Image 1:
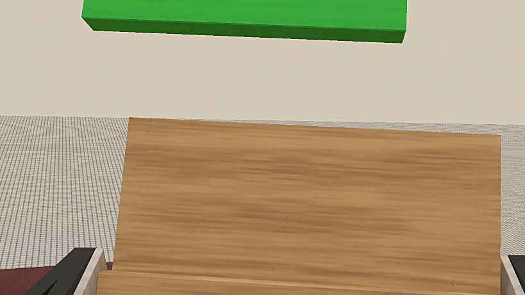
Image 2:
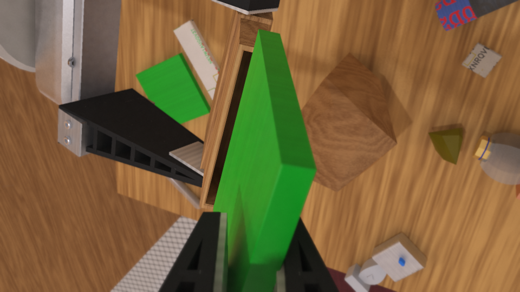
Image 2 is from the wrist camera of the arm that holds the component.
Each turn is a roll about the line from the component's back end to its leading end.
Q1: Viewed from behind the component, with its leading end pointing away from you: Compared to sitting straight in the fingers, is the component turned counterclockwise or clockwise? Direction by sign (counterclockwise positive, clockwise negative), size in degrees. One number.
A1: -13

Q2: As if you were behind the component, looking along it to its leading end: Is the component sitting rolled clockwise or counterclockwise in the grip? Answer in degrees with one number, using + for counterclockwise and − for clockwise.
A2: -13

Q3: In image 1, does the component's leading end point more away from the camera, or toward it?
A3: Toward

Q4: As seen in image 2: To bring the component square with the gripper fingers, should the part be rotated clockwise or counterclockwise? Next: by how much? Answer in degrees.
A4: Counterclockwise, 13°
